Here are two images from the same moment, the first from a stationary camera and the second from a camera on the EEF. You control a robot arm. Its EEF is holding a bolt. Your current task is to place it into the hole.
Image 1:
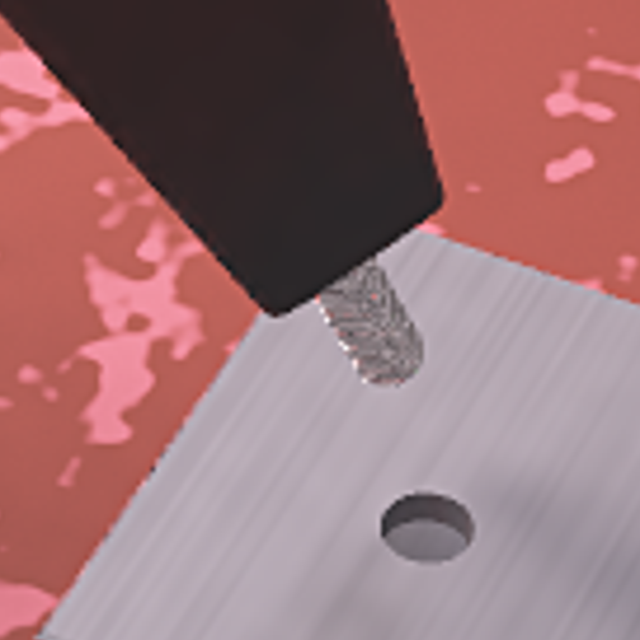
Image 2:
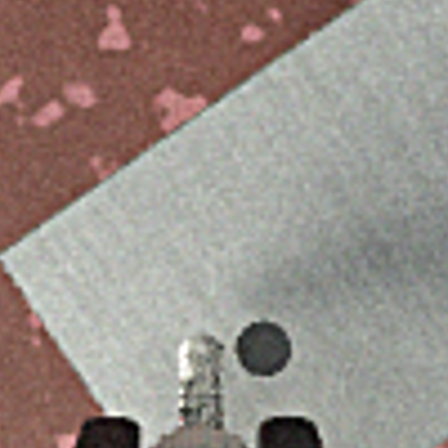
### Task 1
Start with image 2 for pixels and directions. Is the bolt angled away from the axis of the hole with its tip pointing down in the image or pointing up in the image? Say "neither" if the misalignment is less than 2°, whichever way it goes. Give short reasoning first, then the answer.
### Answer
Tip at (203, 352)
10 mm back along its center line: (201, 401)
If it were straight, that would be at (192, 356)
The difference has a component of 45.9 px down in the image
At about 11.75 px/mm, that's 45.9 / 11.75 = 3.9 mm
Its tail end leans asin(3.9 / 10) = 23° that way, so its tip points up in the image
Final answer: up
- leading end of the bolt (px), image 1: (391, 356)
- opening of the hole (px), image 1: (427, 527)
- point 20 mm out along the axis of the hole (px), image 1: (447, 280)
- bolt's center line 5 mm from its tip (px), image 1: (367, 315)
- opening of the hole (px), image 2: (263, 348)
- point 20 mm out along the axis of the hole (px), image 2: (250, 356)
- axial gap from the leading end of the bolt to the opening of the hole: 9.6 mm
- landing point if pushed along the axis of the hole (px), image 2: (211, 348)
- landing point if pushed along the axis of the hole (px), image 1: (383, 471)
